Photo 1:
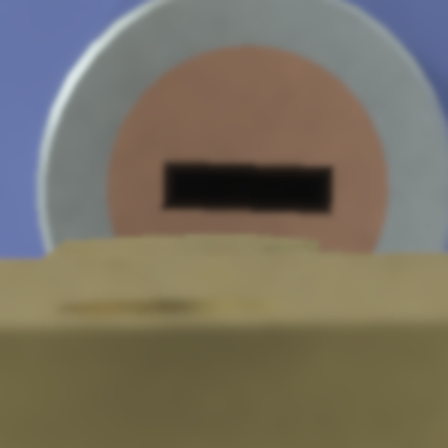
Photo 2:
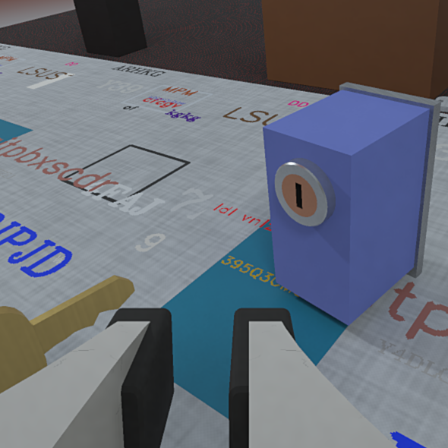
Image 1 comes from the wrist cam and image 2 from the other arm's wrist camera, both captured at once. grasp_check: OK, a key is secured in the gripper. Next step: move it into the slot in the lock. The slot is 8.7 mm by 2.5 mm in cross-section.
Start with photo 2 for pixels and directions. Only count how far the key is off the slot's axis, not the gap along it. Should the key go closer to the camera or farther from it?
Farther

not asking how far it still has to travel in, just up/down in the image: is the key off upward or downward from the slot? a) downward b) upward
b

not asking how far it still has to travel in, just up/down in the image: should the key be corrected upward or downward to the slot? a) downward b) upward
a

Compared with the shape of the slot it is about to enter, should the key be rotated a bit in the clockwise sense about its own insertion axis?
Yes

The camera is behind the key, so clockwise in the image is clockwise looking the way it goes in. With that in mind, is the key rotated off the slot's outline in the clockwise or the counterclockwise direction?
It's rotated off in the counterclockwise direction.

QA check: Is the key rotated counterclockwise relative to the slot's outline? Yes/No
Yes
